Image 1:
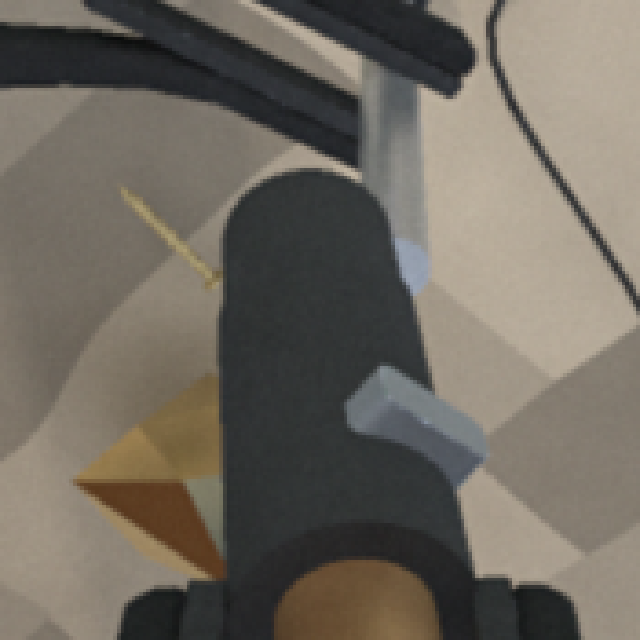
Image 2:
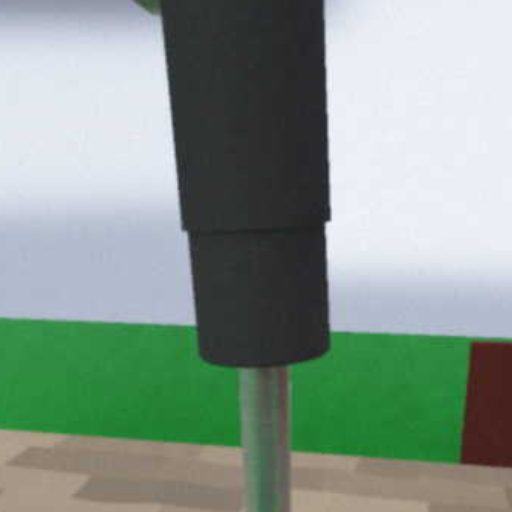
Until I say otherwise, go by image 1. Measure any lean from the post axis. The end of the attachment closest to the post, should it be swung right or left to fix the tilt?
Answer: It should be swung right.

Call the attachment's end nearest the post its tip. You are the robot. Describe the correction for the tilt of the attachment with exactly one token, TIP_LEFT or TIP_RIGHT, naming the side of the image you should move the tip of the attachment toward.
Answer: TIP_RIGHT

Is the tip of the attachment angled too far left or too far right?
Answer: Too far left

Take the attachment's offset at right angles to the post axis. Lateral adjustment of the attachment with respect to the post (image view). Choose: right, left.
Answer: Right

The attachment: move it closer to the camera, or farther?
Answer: Farther

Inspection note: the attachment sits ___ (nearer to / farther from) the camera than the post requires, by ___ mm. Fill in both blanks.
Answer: Nearer to, 3.4 mm

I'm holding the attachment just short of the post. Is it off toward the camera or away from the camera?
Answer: It's off toward the camera.
